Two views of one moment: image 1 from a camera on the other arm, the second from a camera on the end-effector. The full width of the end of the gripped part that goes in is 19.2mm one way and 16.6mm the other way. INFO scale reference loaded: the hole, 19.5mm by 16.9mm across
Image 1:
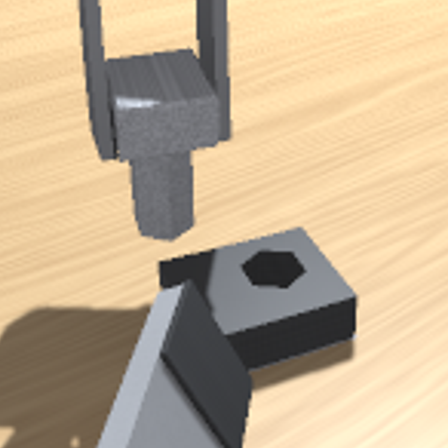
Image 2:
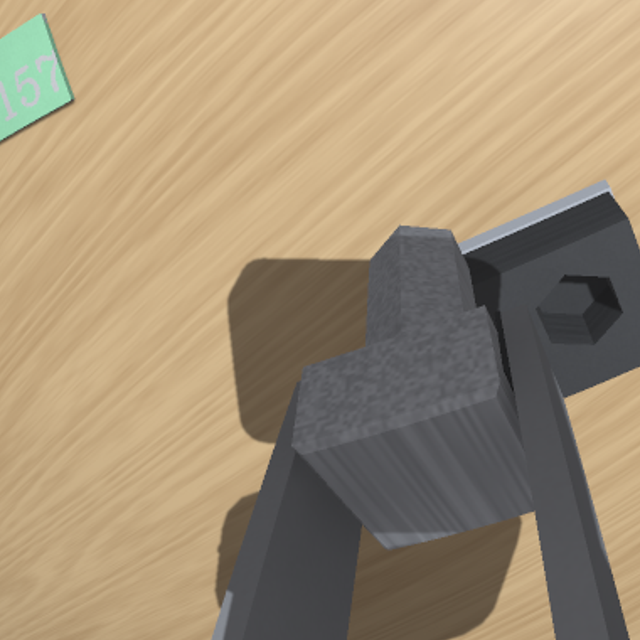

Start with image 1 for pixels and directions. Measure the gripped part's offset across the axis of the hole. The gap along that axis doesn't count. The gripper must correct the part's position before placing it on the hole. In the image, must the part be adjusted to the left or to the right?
To the right
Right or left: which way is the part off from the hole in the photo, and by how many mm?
Left, 31.6 mm
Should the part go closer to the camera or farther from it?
Closer
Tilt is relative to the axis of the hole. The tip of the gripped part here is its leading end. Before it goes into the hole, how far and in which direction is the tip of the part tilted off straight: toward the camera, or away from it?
8° away from the camera
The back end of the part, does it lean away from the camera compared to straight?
No
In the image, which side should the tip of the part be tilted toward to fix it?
Right
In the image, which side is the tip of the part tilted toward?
Left
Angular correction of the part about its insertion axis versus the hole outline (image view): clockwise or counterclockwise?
counterclockwise
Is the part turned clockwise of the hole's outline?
Yes.
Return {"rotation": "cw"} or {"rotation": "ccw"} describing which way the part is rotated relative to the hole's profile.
{"rotation": "cw"}
